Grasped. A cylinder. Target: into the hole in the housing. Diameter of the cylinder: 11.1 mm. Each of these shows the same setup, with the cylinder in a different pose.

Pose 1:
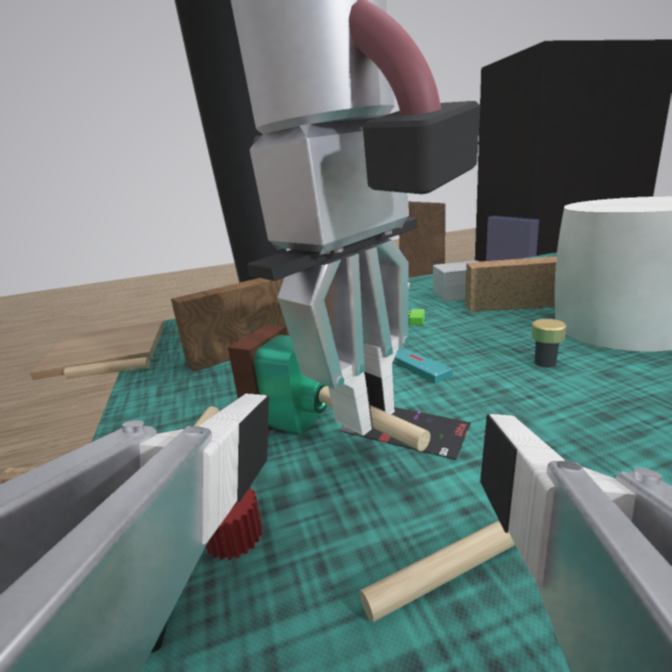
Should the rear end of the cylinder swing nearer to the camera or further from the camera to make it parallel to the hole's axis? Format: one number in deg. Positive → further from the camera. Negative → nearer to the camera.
17
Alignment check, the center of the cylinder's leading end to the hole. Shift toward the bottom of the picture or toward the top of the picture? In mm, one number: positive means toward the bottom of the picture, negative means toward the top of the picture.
1.9
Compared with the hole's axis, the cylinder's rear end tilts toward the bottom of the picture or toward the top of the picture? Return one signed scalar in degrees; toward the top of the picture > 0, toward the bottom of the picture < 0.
-11

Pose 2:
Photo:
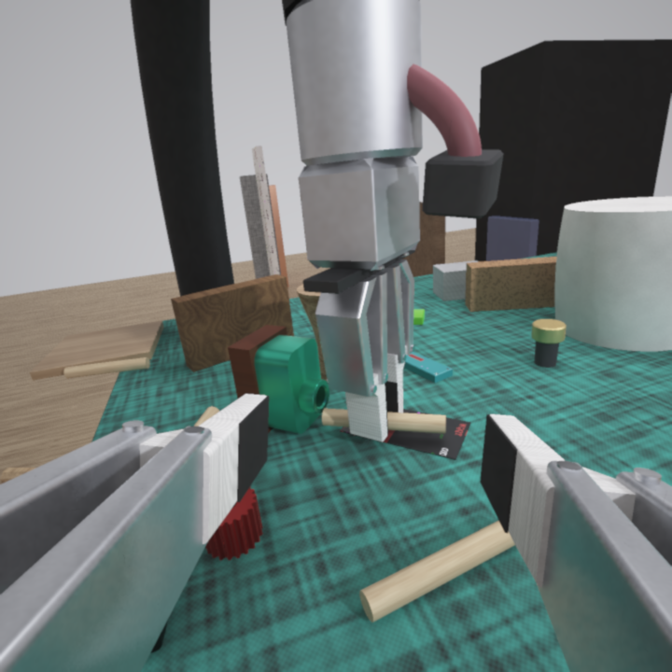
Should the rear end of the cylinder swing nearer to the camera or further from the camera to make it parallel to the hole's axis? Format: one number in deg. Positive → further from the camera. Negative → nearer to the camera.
-11
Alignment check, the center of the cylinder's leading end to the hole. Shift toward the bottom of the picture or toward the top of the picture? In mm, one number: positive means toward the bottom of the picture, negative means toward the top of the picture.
-12.6
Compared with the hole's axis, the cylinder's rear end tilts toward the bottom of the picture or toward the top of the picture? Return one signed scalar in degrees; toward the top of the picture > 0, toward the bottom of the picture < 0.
7

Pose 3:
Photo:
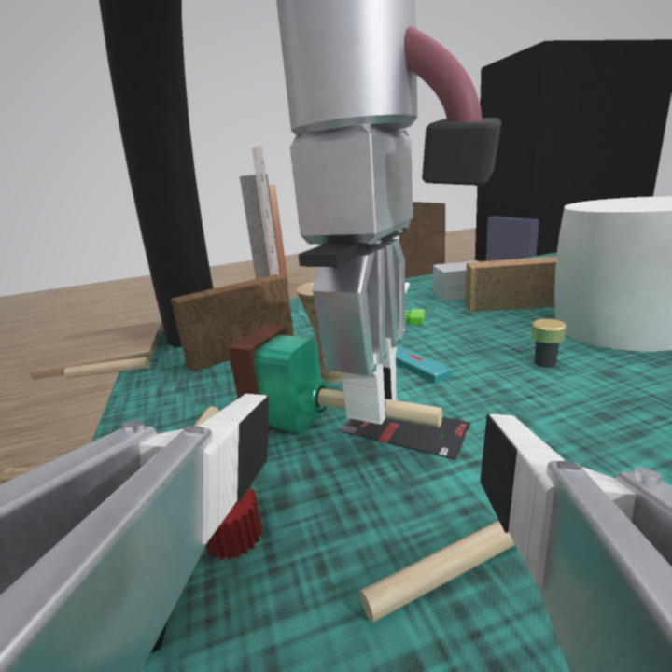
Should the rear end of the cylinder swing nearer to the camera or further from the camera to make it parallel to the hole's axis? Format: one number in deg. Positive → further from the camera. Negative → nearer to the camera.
0
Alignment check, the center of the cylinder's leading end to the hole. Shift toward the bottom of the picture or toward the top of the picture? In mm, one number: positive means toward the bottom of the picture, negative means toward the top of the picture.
0.0
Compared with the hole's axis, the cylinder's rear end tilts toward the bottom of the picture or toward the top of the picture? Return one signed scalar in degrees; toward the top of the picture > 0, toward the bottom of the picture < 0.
0

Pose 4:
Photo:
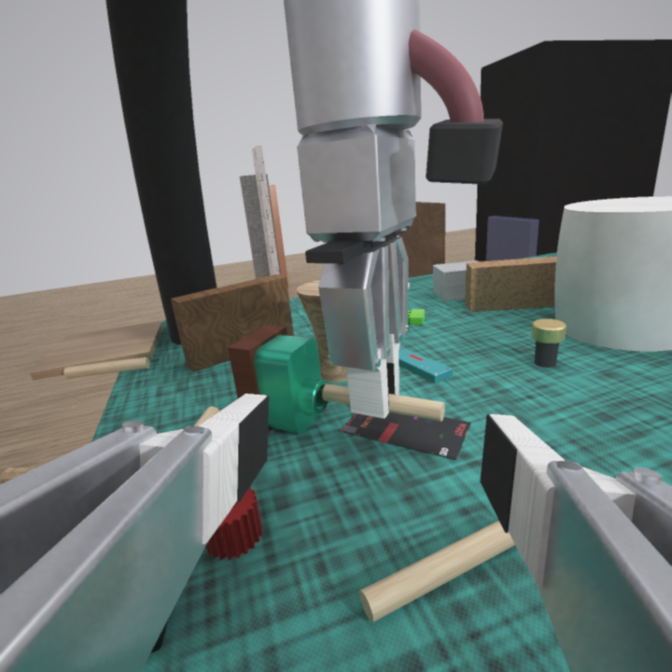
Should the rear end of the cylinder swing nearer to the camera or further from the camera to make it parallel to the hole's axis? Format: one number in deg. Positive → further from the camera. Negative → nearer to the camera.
0
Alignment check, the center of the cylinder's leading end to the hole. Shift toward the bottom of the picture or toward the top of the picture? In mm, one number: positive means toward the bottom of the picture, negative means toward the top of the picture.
3.5
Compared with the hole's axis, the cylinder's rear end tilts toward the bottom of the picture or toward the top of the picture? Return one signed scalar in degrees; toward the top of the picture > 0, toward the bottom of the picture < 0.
0
